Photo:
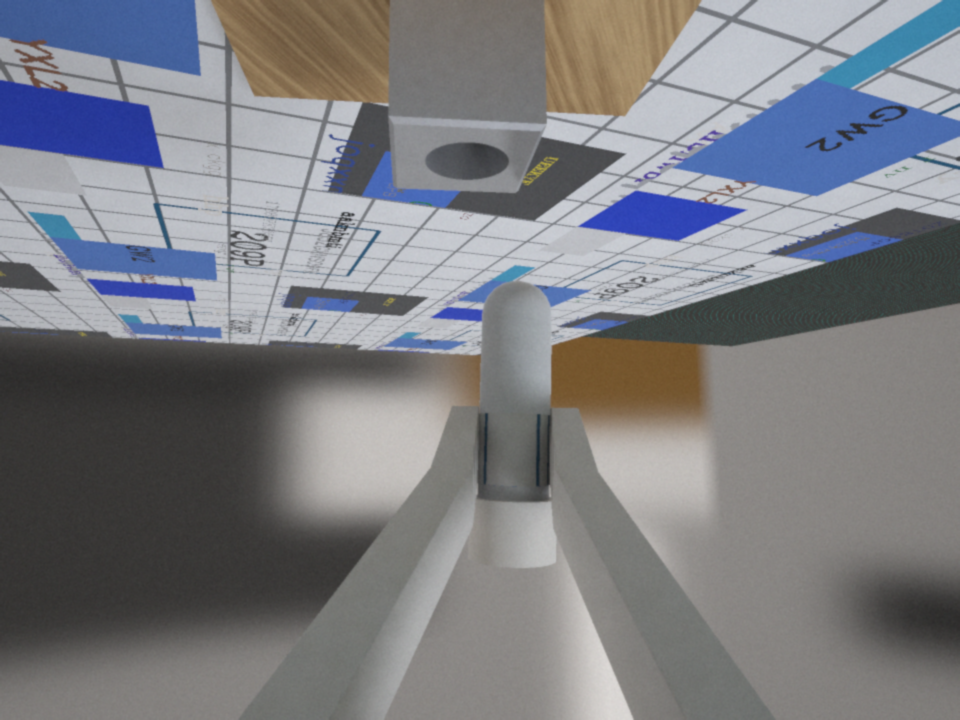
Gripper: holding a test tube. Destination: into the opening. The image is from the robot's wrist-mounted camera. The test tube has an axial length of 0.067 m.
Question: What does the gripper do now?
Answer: Shift the test tube 12 mm left and 12 mm towards the camera. Then push it straight in.

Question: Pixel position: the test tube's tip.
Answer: (517, 282)

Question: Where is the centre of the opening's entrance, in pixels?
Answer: (467, 162)

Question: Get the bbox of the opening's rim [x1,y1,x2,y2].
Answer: [425, 142, 508, 179]

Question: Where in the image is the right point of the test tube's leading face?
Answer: (524, 282)

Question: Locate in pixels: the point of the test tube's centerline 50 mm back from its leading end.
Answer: (513, 484)

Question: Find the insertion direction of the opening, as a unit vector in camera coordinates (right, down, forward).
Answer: [-0.01, -0.99, 0.13]

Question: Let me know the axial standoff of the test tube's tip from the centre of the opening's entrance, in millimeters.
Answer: 27 mm

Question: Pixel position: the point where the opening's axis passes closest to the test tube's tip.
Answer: (467, 270)

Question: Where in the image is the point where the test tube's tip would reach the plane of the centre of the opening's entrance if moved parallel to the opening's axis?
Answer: (515, 181)
